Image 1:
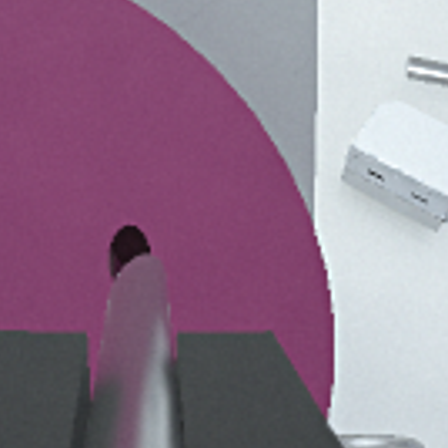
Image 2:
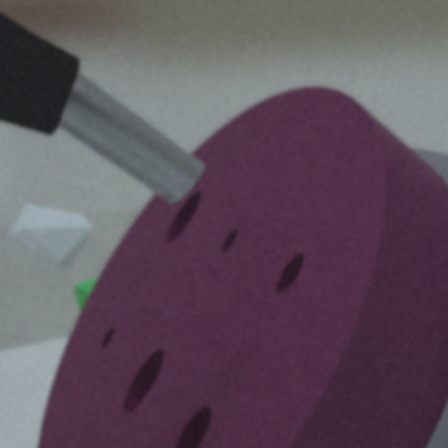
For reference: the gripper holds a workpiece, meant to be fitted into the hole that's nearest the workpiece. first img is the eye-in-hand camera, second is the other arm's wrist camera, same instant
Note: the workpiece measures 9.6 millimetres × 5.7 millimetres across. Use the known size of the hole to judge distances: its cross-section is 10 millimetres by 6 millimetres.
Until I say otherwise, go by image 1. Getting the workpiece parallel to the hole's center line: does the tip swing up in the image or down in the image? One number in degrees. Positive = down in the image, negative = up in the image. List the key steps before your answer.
Tip at (136, 297)
30 mm back along its center line: (131, 414)
If it were straight, that would be at (136, 432)
The difference has a component of 17.7 px up in the image
At about 12.67 px/mm, that's 17.7 / 12.67 = 1.4 mm
Its back end leans asin(1.4 / 30) = 3° that way, so its tip points down in the image
So: -3
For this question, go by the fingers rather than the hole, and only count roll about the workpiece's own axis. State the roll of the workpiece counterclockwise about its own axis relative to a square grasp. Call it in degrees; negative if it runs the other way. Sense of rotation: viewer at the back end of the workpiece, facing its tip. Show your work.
Across its tip, its midline runs from (111, 288) to (162, 307)
Square in the fingers, that would run from (109, 297) to (163, 297)
So it's rolled about 21° clockwise
So: -21
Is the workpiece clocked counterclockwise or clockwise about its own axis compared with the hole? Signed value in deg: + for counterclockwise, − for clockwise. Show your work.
Across its tip, its midline runs from (111, 288) to (162, 307)
Matched to the hole, that would run from (109, 297) to (163, 297)
So it's rolled about 21° clockwise
So: -21
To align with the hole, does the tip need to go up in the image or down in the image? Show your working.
Tip at (136, 297), hole at (129, 259)
Gap along the axis ≈ 29.0 mm
Pushed straight in, it lands at (137, 230)
Its miss has a component of 29.1 px up in the image
Scale that way ≈ 7.04 px/mm
Offset = 29.1 / 7.04 = 4.1 mm
So: Down
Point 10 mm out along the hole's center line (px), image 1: (129, 281)
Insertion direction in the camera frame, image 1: [-0.01, -0.11, 0.99]
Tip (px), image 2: (187, 183)
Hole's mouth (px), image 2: (290, 273)
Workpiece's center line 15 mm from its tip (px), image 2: (116, 133)
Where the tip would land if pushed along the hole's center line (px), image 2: (302, 257)
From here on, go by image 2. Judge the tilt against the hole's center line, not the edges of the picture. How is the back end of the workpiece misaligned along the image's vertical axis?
Tilted up
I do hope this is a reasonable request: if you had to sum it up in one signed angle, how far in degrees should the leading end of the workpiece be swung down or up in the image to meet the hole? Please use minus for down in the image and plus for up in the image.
+3°
